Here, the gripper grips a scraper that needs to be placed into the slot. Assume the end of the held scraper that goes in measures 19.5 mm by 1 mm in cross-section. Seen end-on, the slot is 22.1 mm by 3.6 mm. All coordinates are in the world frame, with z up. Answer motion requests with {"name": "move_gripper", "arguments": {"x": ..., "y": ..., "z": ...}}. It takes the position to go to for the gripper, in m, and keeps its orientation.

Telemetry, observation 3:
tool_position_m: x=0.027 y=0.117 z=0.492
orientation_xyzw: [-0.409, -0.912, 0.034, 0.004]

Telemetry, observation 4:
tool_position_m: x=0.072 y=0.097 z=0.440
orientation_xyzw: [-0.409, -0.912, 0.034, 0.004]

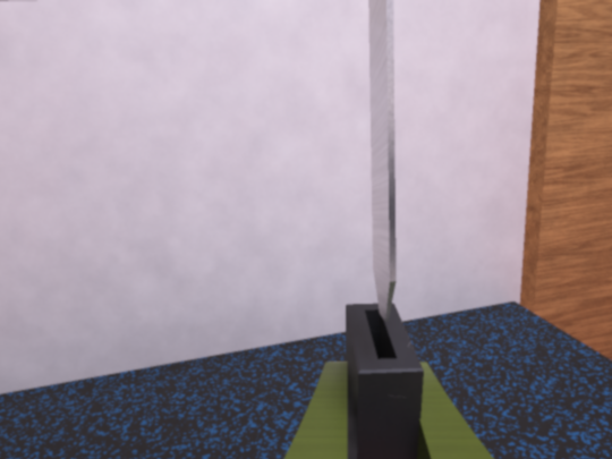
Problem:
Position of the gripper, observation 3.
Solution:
x=0.027 y=0.117 z=0.492
